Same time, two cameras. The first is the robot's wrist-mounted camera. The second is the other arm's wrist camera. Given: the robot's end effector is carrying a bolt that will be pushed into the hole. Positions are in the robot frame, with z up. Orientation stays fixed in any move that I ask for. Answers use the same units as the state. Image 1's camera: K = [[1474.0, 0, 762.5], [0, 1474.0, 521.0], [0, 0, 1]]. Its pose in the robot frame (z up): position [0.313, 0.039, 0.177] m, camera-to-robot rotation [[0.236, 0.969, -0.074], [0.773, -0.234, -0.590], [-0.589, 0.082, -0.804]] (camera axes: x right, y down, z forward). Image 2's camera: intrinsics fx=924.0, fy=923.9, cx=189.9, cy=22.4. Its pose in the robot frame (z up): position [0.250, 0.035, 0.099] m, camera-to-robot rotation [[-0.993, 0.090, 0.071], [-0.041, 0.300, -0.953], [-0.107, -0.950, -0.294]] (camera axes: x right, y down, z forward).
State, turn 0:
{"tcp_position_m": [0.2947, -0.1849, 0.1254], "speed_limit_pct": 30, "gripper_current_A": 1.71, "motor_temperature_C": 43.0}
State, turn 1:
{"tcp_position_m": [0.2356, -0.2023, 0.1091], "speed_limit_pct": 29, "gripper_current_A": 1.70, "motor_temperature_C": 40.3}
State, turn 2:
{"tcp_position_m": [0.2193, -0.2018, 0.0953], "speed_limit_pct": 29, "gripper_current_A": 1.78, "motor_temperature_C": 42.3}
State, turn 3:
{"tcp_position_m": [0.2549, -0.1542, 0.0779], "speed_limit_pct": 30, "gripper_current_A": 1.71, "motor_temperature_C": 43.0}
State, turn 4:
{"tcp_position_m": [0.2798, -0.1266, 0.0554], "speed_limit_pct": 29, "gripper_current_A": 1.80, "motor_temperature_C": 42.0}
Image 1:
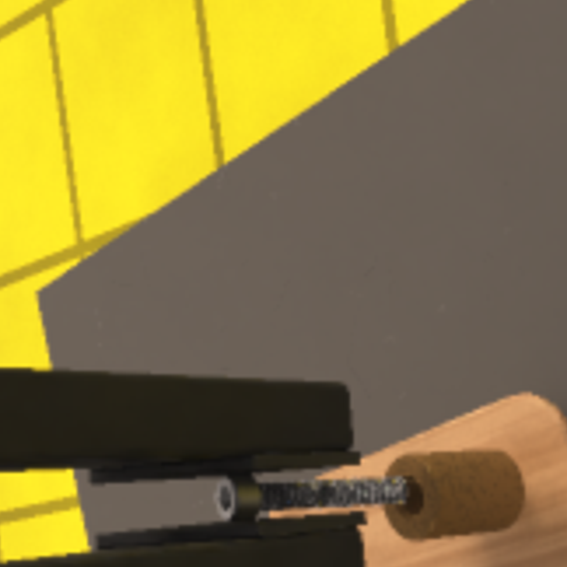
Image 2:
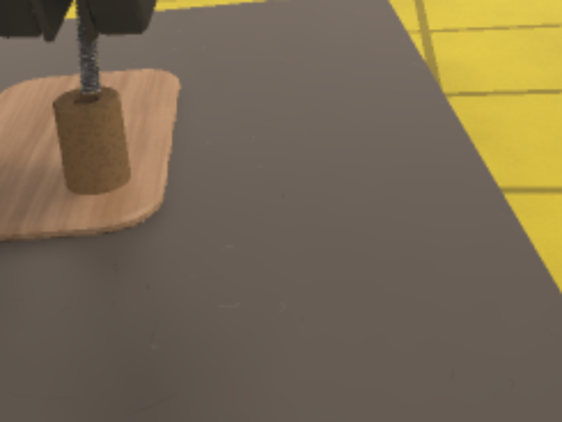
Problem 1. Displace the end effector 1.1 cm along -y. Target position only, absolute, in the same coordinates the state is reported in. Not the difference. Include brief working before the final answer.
Now at [0.2798, -0.1266, 0.0554]
Move by [0.0000, -0.0110, 0.0000]
x: 0.2798 + 0.0000 = 0.2798
y: -0.1266 - 0.0110 = -0.1376
z: 0.0554 + 0.0000 = 0.0554
Answer: [0.2798, -0.1376, 0.0554]
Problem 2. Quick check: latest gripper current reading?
1.80 A
